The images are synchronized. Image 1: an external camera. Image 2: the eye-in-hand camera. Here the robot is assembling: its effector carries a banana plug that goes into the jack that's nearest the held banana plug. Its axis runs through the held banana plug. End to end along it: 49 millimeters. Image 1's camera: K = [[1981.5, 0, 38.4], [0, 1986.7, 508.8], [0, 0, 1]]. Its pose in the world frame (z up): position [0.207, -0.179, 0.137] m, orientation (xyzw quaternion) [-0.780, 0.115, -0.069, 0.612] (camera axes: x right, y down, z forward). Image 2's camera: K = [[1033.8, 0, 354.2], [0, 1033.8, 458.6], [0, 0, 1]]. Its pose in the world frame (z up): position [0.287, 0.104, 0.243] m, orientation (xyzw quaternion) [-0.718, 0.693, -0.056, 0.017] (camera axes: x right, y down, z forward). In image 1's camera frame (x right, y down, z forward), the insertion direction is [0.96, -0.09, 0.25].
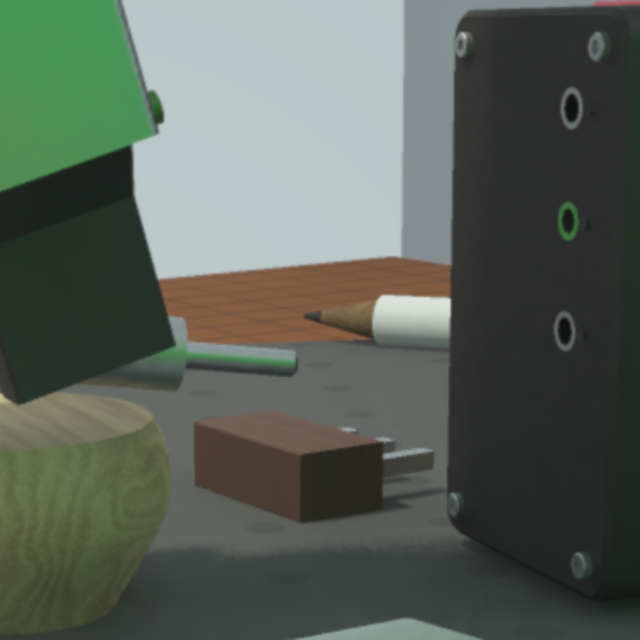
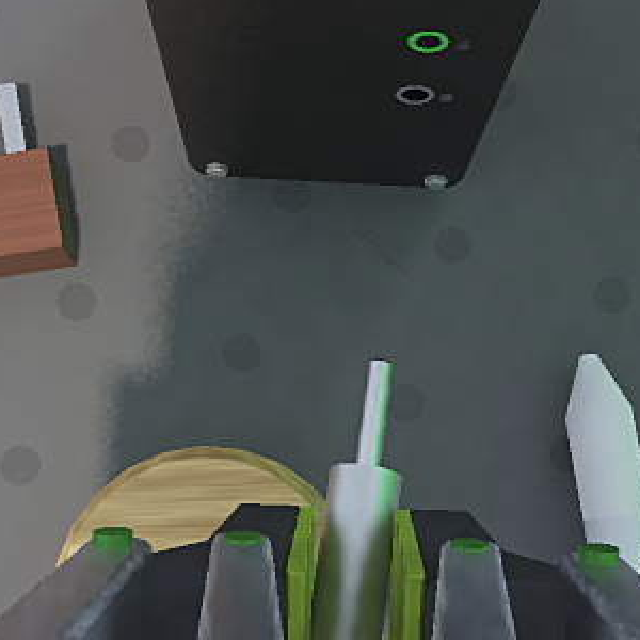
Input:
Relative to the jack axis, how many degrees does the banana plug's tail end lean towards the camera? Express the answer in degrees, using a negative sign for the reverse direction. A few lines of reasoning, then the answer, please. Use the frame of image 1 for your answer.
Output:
If it were straight, the banana plug would be seen about 68° from end-on
It's seen about 73° from end-on
Its tail end leans 73 - 68 = 5° farther from the camera, so its tip points closer to the camera
Answer: -5
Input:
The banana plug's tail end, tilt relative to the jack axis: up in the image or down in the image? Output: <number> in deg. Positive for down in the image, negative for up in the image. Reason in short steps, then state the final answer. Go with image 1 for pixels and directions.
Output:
Tip at (295, 364)
20 mm back along its center line: (164, 353)
If it were straight, that would be at (167, 374)
The difference has a component of 21.4 px up in the image
At about 6.86 px/mm, that's 21.4 / 6.86 = 3.1 mm
Its tail end leans asin(3.1 / 20) = 9° that way, so its tip points down in the image
Answer: -9
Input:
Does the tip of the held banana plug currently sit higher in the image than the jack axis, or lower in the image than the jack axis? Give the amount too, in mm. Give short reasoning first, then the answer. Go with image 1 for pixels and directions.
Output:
Tip at (295, 364), jack at (564, 331)
Gap along the axis ≈ 42.3 mm
Pushed straight in, it lands at (551, 343)
Its miss has a component of 11.0 px down in the image
Scale that way ≈ 6.58 px/mm
Offset = 11.0 / 6.58 = 1.7 mm
Answer: 1.7 mm lower
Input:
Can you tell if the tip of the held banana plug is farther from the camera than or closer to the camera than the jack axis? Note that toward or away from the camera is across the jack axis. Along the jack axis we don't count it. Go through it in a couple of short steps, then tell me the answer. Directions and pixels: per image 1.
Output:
Image 1: tip at (295, 364), jack at (564, 331)
Image 2: tip at (381, 361), jack at (414, 94)
Let g be the gap along the axis, d the offset away from image 1's camera, and s the offset downward in image 1
s ≈ 1.7 mm
In image 1 it looks 38.9 mm out along the axis: 0.87 g + 0.49 d = 38.9
In image 2 it looks -4.1 mm across the axis (right is positive): -1.0 d + 0.08 s = -4.1
Solving: g = 42.3 mm, d = 4.2 mm
Answer: farther
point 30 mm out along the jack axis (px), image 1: (382, 345)
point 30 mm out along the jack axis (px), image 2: (409, 281)
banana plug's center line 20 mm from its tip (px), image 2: (364, 486)
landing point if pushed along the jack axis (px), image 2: (389, 100)
